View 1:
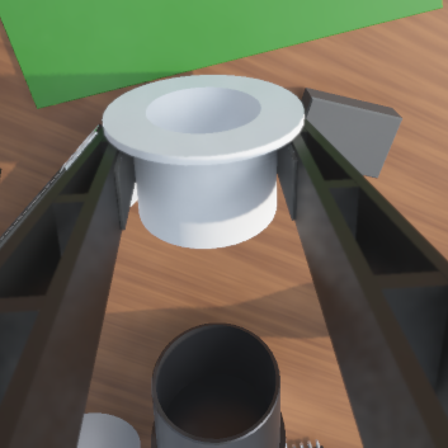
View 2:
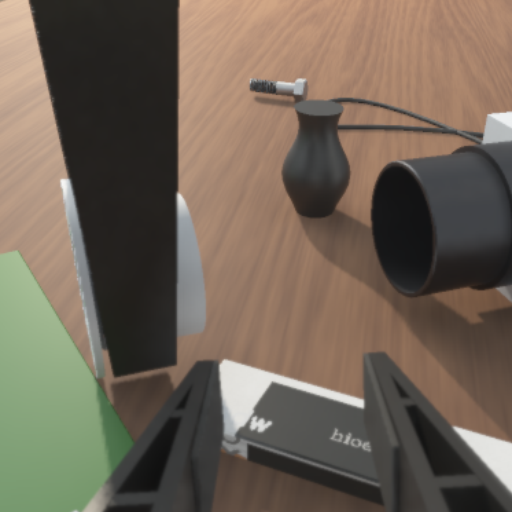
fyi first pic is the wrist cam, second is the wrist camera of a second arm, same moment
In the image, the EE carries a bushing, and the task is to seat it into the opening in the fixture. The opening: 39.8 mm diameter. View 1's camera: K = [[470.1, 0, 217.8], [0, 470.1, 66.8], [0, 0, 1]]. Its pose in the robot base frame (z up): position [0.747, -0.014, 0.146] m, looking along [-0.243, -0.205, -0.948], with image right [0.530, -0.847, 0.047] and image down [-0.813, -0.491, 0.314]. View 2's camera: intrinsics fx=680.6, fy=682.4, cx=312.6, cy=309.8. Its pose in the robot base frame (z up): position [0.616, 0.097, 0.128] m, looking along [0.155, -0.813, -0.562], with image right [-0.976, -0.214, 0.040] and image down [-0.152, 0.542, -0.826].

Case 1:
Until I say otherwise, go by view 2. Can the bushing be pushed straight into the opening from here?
Yes. It's lined up and straight, so guide it straight in.
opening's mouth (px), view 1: (215, 375)
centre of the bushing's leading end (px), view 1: (207, 202)
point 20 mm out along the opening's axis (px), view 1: (213, 328)
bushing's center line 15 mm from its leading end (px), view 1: (205, 155)
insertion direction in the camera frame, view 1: [0.03, 0.95, 0.32]
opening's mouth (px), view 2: (400, 230)
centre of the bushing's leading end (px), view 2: (188, 263)
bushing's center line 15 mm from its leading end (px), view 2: (134, 272)
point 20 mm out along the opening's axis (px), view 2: (341, 239)
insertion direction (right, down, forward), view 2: [0.93, -0.18, 0.32]
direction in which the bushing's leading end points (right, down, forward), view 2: [0.93, -0.17, 0.33]
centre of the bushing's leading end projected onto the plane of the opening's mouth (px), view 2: (400, 230)
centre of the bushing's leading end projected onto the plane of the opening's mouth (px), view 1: (215, 374)
